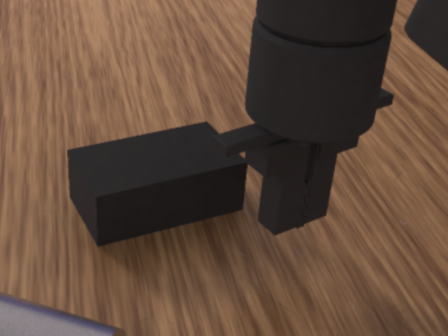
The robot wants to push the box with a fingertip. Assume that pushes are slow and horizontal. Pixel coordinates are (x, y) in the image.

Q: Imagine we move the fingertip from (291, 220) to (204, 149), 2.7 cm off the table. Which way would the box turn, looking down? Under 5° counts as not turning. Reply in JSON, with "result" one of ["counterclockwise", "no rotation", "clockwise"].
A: {"result": "counterclockwise"}
